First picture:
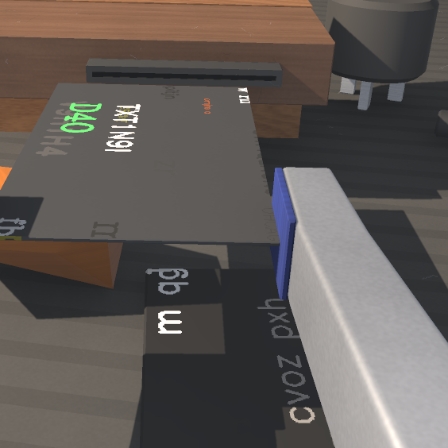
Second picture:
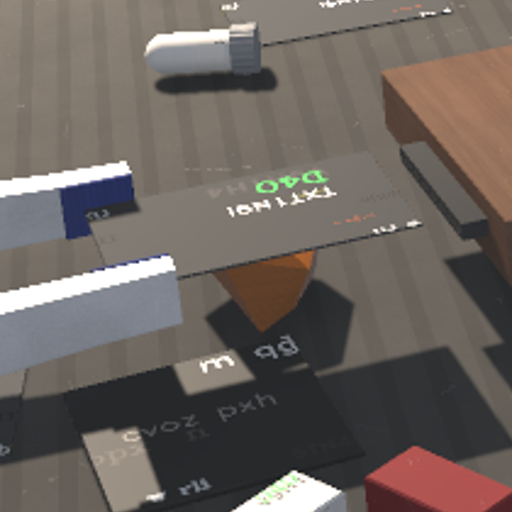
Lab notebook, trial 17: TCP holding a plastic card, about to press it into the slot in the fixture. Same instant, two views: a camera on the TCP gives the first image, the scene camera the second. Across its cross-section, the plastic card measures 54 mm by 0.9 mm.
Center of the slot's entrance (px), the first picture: (184, 76)
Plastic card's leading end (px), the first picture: (152, 86)
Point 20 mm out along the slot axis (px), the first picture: (183, 99)
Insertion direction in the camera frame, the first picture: [0.00, -0.49, 0.87]
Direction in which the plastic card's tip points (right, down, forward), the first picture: [0.00, -0.49, 0.87]
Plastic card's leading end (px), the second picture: (394, 186)
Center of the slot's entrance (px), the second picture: (429, 191)
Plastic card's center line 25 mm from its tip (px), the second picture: (311, 204)
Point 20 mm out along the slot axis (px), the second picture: (362, 205)
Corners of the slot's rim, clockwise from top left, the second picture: (402, 154), (459, 226), (459, 231), (402, 159)
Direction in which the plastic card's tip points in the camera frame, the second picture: [0.94, -0.17, 0.28]
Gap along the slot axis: 0.8 cm
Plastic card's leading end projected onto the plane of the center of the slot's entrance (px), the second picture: (420, 181)
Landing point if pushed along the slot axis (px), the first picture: (153, 78)

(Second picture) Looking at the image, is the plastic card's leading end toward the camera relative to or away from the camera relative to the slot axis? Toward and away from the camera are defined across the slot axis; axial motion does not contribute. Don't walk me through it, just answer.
Away

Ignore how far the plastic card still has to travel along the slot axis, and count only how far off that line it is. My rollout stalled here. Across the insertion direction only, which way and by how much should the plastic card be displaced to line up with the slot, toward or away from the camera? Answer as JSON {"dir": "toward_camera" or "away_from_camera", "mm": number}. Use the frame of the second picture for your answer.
{"dir": "toward_camera", "mm": 8}

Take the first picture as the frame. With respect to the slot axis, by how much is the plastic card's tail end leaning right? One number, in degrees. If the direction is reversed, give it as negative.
0
